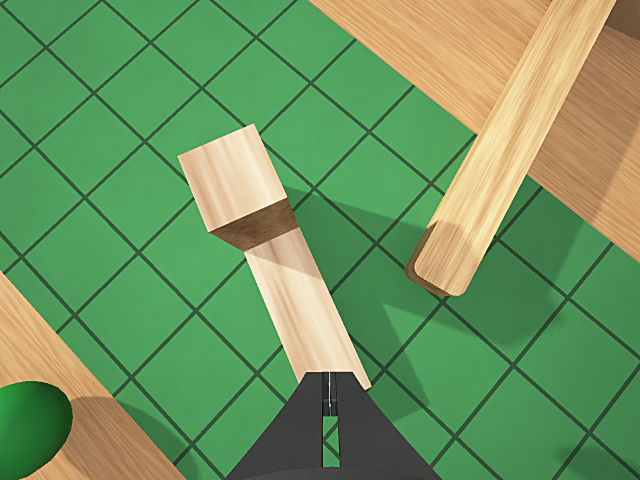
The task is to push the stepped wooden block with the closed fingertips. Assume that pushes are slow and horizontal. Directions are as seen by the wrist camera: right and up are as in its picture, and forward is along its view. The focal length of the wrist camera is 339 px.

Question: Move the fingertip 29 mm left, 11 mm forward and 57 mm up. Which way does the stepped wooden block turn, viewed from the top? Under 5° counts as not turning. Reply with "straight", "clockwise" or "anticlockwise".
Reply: straight
